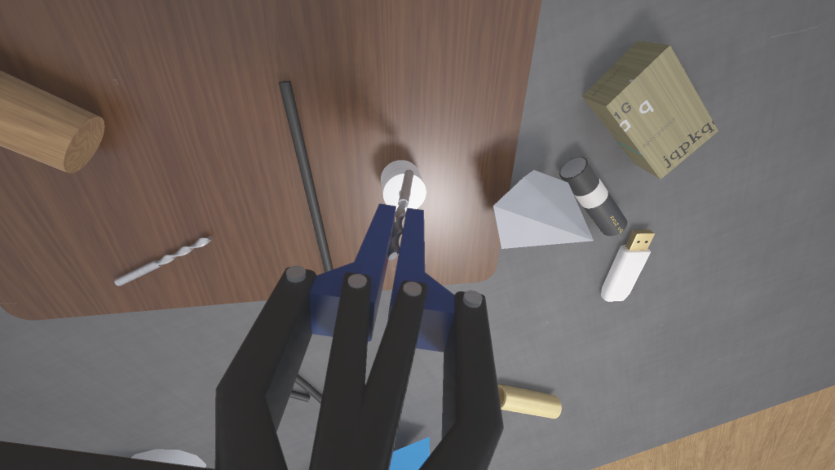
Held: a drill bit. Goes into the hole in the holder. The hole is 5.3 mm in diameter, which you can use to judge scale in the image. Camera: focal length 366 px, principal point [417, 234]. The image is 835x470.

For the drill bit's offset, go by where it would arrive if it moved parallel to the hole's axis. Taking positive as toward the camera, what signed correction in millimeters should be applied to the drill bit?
-10.1 mm

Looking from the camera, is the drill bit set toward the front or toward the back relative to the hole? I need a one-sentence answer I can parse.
It is set toward the front.

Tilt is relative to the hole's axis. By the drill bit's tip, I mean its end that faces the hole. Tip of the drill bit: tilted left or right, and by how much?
Right by 14°

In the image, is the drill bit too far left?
No
